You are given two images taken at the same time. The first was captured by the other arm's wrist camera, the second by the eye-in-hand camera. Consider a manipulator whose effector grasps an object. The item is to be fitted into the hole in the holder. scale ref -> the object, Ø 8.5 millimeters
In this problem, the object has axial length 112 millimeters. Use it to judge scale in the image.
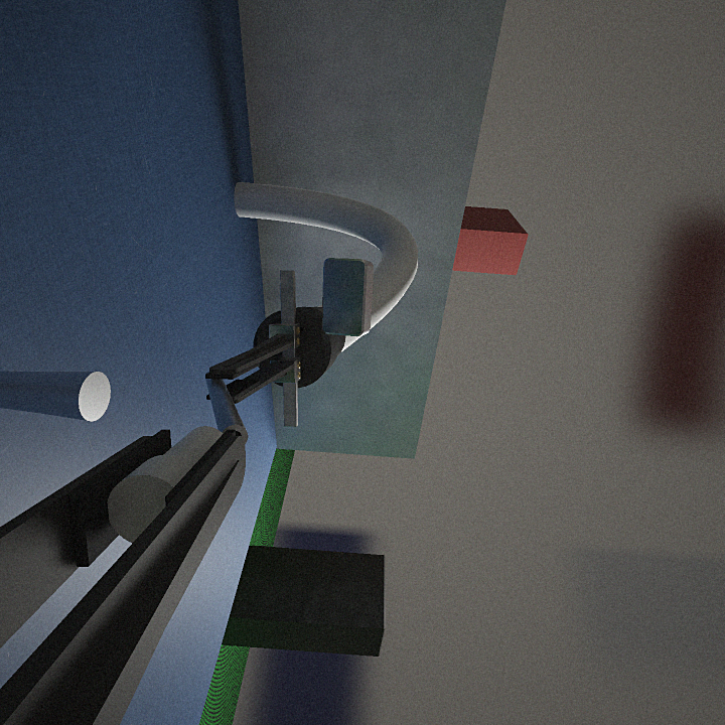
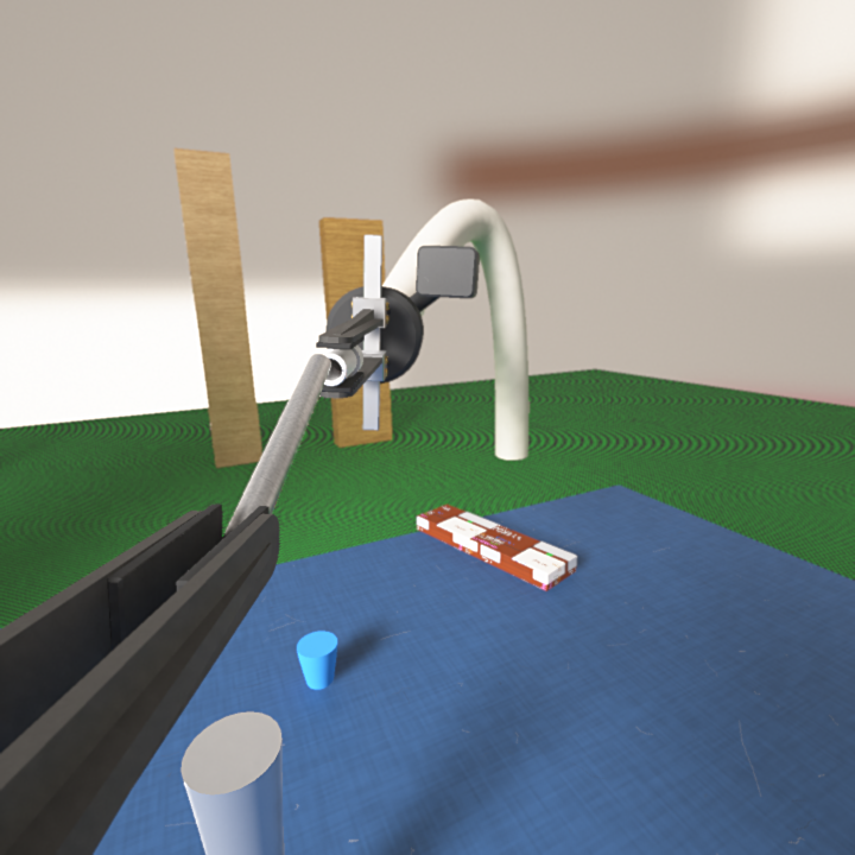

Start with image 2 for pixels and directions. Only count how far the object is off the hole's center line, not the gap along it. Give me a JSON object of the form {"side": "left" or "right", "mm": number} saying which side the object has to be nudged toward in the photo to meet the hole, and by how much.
{"side": "right", "mm": 1.3}
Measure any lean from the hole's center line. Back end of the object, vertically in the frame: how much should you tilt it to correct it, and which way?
22°, up
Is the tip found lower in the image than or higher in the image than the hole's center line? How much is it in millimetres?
higher, 4.5 mm
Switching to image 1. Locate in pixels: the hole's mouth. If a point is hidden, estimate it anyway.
x=206, y=446
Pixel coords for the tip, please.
x=234, y=437
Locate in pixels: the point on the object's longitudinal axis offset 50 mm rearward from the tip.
x=222, y=402
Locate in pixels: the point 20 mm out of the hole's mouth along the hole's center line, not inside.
x=227, y=425
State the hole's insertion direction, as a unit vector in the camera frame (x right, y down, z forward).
[0.02, 0.17, -0.99]
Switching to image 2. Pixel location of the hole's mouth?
x=330, y=370
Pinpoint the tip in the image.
x=319, y=363
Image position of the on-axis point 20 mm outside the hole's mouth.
x=319, y=379
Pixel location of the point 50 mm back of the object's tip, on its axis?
x=281, y=450
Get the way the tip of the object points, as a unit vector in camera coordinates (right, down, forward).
[0.05, -0.61, 0.79]
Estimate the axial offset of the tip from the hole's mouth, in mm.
11.9 mm
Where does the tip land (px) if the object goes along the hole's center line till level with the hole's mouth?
x=326, y=358
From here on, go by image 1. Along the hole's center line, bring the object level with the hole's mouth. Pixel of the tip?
x=222, y=451
